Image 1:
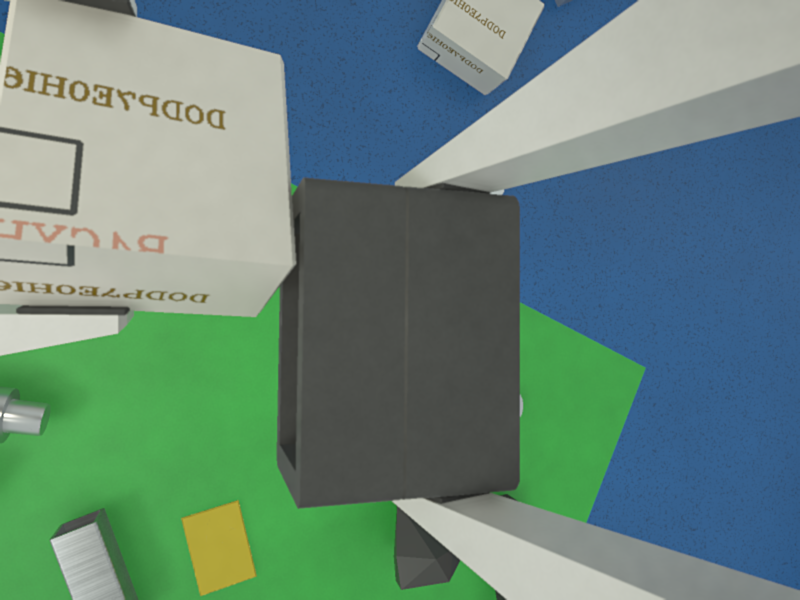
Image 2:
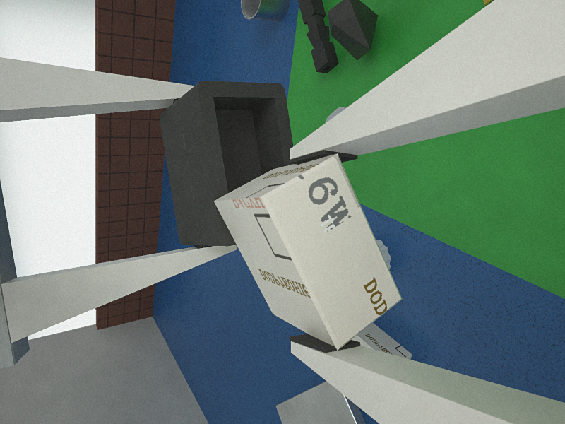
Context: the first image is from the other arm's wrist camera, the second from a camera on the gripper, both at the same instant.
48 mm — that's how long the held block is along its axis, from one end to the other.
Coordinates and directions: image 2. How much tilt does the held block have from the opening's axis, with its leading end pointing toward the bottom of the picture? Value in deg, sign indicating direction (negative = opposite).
-2
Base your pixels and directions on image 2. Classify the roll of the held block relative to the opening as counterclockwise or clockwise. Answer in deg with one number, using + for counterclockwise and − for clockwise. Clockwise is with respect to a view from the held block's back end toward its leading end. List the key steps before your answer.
Across its leading end, its midline runs from (244, 187) to (297, 292)
Matched to the opening, that would run from (263, 180) to (280, 300)
So it's rolled about 20° counterclockwise
So: 20
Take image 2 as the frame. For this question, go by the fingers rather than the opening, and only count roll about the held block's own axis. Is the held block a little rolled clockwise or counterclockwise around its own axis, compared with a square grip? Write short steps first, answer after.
Across its leading end, its midline runs from (244, 187) to (297, 292)
Square in the fingers, that would run from (273, 180) to (270, 302)
So it's rolled about 30° counterclockwise
So: Counterclockwise
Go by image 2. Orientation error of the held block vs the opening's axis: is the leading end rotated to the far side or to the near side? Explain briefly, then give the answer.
If it were straight, the held block would be seen about 32° from end-on
It's seen about 23° from end-on
Its back end leans 32 - 23 = 9° to the near side, so its leading end points to the far side
So: Far side
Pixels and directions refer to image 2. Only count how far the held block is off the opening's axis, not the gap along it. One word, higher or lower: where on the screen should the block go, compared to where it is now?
higher
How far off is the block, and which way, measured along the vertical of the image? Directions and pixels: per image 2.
32.1 mm toward the bottom
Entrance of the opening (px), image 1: (288, 338)
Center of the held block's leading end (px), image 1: (272, 188)
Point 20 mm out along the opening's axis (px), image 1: (190, 338)
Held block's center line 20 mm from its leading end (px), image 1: (173, 173)
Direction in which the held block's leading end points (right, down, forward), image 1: [0.89, 0.07, 0.46]
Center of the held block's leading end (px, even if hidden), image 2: (271, 241)
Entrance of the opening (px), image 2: (255, 160)
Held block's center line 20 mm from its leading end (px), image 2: (294, 245)
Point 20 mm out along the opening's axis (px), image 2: (283, 151)
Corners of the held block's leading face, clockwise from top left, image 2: (216, 202), (271, 172), (321, 276), (272, 309)
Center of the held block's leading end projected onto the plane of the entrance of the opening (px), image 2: (266, 241)
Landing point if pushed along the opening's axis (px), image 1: (291, 190)
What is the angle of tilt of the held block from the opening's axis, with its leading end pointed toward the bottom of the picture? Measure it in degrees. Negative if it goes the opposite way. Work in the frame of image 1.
3
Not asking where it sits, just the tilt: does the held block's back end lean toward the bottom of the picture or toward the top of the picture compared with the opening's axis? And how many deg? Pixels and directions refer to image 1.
Up, 3 degrees
